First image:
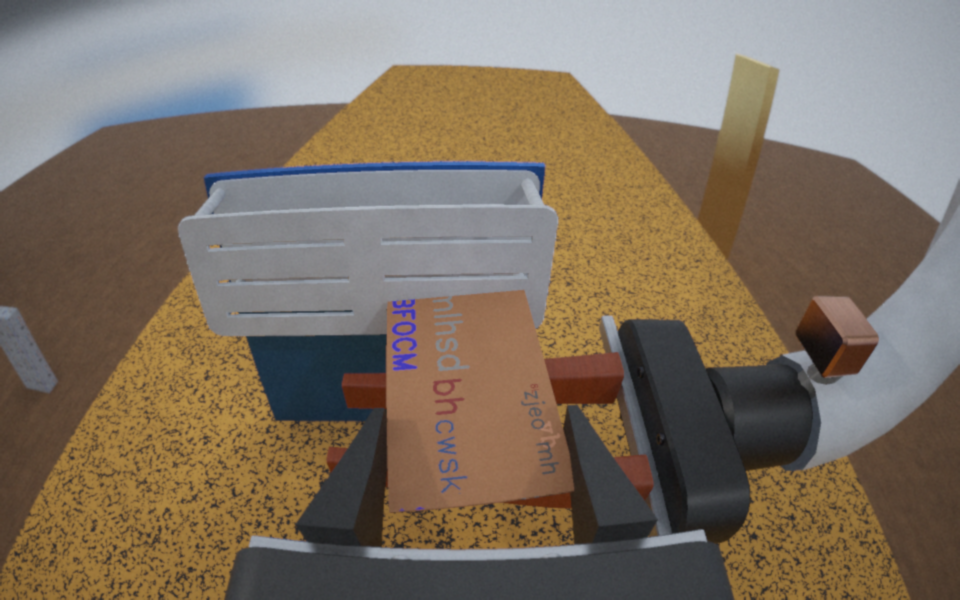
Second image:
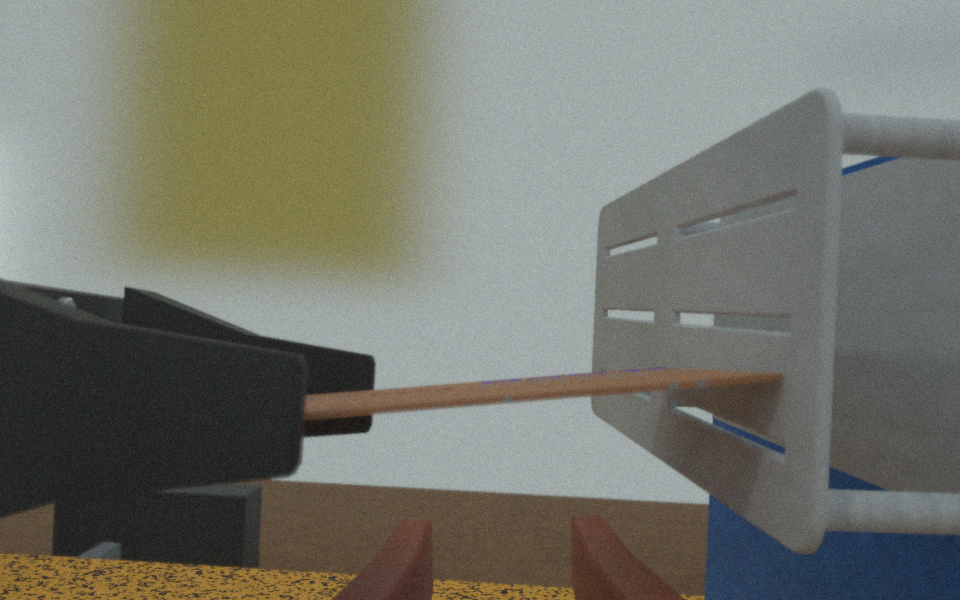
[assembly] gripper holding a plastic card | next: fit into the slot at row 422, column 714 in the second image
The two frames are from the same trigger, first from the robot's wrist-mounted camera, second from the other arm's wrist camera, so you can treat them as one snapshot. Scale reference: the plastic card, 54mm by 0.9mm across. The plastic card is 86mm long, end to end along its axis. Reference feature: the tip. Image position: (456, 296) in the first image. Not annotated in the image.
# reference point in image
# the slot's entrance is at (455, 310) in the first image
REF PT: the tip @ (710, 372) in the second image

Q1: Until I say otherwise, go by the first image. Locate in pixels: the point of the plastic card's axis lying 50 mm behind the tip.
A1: (470, 401)
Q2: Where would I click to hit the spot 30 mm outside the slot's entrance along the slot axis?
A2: (460, 362)
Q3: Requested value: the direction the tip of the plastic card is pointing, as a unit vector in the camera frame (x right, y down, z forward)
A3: [-0.13, -0.68, 0.72]
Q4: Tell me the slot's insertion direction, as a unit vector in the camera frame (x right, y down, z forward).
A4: [-0.09, -0.59, 0.80]
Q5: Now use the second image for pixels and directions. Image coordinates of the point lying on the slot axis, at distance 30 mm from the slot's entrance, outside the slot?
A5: (527, 415)
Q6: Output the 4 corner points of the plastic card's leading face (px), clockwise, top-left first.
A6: (662, 366), (778, 373), (779, 380), (663, 371)
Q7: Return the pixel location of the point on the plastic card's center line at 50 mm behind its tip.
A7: (396, 397)
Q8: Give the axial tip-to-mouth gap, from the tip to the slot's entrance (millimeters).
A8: 1.0 mm
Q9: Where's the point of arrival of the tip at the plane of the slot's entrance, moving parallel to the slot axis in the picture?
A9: (716, 372)
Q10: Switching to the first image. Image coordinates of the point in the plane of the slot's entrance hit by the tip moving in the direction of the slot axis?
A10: (456, 294)
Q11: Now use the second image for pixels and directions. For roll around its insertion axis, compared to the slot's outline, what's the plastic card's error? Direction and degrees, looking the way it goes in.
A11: Counterclockwise 3°
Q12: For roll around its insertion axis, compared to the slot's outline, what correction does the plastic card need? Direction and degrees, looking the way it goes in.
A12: Clockwise 3°
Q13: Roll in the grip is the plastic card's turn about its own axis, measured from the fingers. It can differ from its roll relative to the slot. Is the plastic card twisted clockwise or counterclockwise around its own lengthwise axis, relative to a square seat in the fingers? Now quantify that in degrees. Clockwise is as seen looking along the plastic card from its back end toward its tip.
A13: Clockwise, 1°
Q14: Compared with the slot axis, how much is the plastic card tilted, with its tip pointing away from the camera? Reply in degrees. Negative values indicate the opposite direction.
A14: 2
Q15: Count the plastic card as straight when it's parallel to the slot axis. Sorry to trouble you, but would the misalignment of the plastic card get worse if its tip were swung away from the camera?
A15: Yes
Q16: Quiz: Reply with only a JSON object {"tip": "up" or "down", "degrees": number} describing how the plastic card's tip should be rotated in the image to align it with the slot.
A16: {"tip": "down", "degrees": 7}
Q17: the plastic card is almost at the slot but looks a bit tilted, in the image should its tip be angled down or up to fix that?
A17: its tip should be angled down.
